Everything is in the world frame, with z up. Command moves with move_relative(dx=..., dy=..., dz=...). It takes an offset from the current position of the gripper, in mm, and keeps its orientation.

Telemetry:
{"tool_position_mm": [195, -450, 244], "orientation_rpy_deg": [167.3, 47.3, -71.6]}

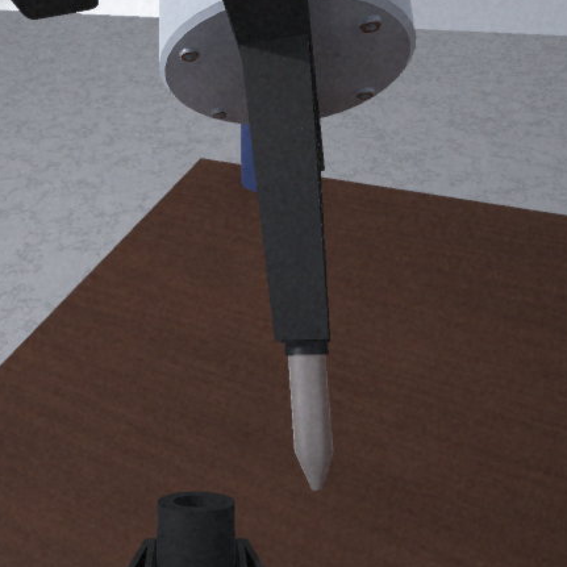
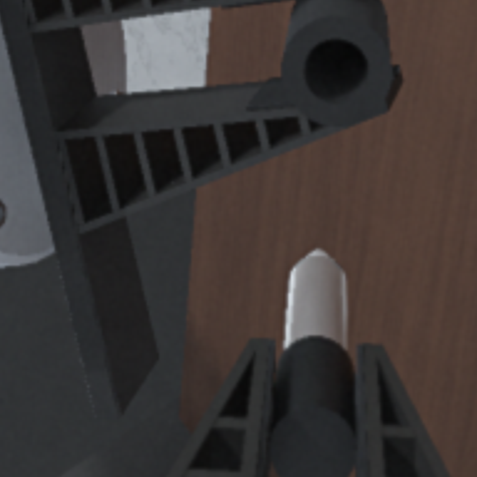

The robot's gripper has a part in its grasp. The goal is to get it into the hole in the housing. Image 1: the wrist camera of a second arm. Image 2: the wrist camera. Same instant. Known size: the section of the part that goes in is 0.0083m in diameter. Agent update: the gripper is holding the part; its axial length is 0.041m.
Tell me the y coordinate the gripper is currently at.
-450
